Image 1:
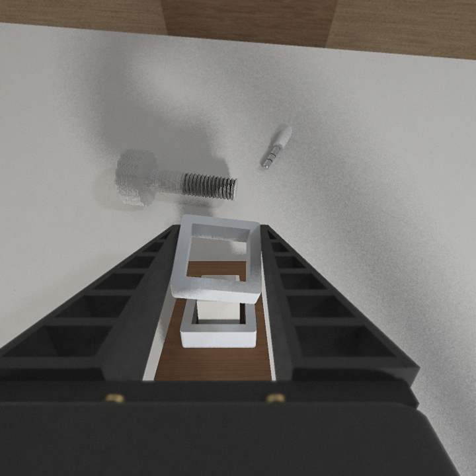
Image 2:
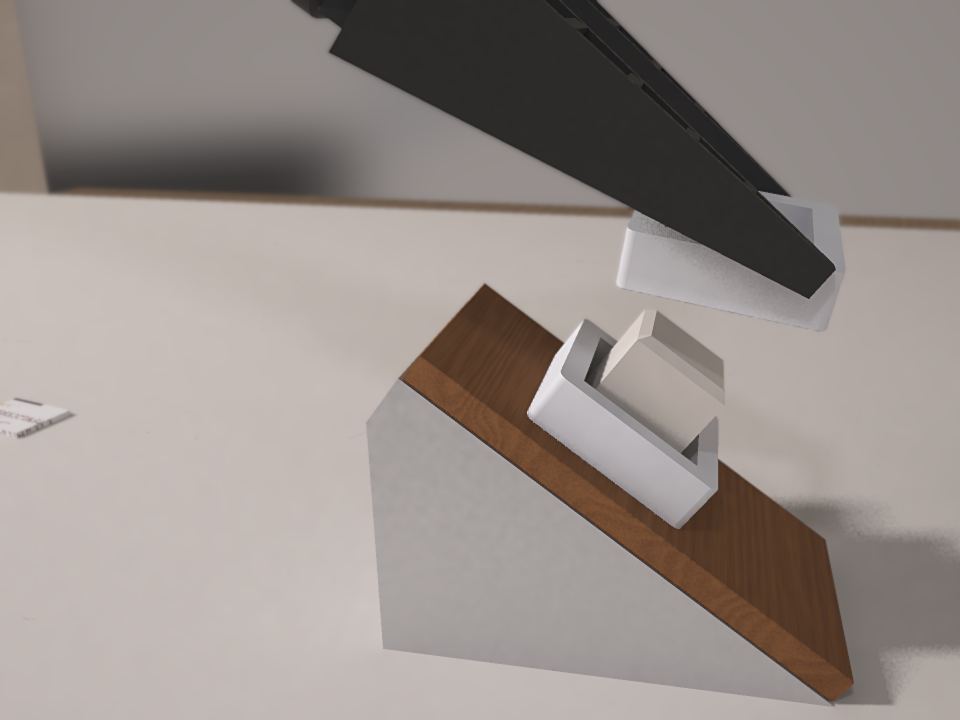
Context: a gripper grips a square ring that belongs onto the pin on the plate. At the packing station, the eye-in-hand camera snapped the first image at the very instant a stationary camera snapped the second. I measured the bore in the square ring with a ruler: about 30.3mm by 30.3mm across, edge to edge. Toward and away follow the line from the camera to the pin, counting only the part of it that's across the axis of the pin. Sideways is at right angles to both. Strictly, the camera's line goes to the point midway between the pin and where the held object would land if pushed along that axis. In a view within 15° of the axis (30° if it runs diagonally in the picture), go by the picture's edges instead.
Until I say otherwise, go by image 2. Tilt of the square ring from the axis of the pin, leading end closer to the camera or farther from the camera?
farther
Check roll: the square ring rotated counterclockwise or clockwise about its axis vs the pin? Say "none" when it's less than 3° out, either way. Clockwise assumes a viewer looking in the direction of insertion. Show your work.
Across its leading end, its midline runs from [629, 252] to [824, 292]
Matched to the pin, that would run from [629, 252] to [824, 292]
So it's rolled about 0°
Answer: none
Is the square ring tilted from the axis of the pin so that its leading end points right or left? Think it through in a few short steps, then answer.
Leading end at [724, 271]
10 mm back along its center line: [735, 228]
If it were straight, that would be at [756, 235]
The difference has a component of 19.8 px left
At about 4.81 px/mm, that's 19.8 / 4.81 = 4.1 mm
Its back end leans asin(4.1 / 10) = 24° that way, so its leading end points right
Answer: right
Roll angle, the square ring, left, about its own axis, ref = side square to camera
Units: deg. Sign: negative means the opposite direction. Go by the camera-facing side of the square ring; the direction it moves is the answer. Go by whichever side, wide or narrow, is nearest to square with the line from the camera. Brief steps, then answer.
Across its leading end, its midline runs from [629, 252] to [824, 292]
Square to the camera, that would run from [629, 251] to [824, 293]
So it's rolled about 2° right
Answer: -2
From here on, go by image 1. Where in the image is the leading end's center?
[217, 263]
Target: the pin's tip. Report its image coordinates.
[219, 285]
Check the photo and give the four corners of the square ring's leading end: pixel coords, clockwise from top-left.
[183, 227], [256, 235], [256, 304], [171, 297]
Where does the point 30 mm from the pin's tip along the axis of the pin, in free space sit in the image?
[217, 239]
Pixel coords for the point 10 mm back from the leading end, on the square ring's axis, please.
[219, 253]
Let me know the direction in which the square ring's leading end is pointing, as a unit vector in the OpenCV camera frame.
[-0.13, 0.56, 0.82]
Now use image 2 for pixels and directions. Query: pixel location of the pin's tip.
[688, 348]
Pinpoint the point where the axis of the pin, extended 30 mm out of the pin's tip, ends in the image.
[780, 243]
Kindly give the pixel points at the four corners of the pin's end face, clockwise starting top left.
[656, 310], [723, 360], [723, 390], [651, 335]
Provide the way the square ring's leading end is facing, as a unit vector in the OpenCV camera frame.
[-0.11, 0.87, 0.48]
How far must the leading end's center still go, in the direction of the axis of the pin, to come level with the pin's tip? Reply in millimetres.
18.2 mm
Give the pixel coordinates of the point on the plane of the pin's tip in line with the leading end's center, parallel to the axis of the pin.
[670, 334]
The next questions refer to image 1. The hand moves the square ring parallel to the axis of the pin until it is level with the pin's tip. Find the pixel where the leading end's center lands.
[218, 290]
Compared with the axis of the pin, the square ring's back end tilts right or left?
right
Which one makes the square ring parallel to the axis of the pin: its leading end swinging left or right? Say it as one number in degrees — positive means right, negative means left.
6
